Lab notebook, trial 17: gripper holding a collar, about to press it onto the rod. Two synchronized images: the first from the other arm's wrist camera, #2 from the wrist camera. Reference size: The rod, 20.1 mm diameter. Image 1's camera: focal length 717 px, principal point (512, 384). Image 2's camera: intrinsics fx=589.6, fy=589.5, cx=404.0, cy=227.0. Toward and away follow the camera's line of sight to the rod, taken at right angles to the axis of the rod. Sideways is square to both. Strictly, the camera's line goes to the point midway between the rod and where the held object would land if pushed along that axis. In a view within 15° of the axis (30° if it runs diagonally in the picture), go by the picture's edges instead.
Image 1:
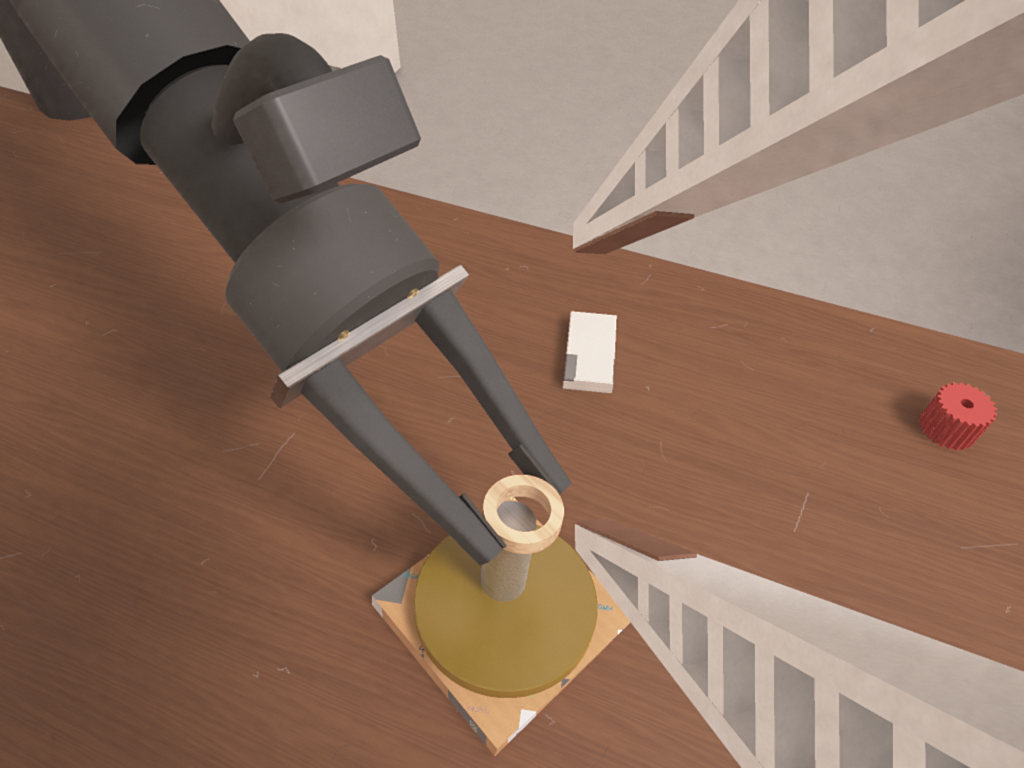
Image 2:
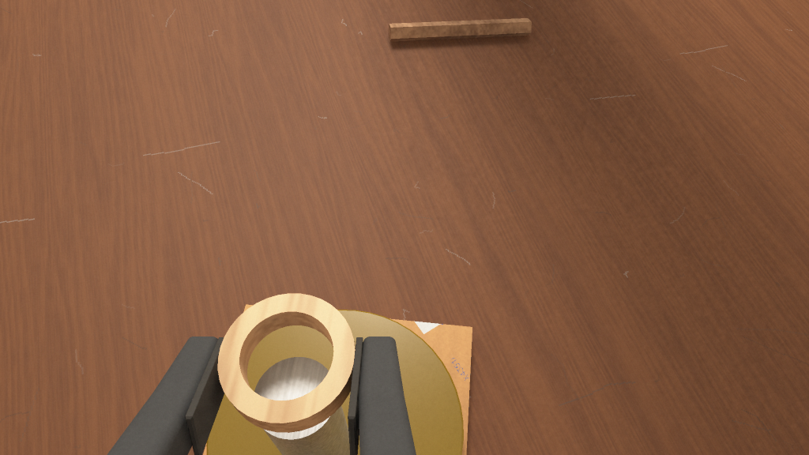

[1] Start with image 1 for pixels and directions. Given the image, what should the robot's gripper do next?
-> Move the collar 4 mm left and 3 mm away from the camera. Then guide it straight on.
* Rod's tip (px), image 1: (511, 521)
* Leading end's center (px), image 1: (522, 519)
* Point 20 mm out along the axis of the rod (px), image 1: (515, 493)
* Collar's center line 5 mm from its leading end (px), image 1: (523, 511)
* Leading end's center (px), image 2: (292, 366)
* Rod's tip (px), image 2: (294, 396)
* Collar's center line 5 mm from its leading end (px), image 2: (288, 358)
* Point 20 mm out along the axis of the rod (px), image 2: (280, 366)
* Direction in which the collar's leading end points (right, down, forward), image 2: [0.00, 0.55, 0.83]
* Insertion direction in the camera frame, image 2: [0.00, 0.55, 0.83]
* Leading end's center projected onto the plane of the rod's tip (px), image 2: (297, 377)
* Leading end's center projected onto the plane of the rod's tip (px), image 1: (520, 529)
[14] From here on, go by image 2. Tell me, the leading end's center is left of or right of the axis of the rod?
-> Right
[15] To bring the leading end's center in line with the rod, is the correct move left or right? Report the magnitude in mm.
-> 2 mm left
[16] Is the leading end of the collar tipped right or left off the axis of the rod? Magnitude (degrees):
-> 0.0 deg
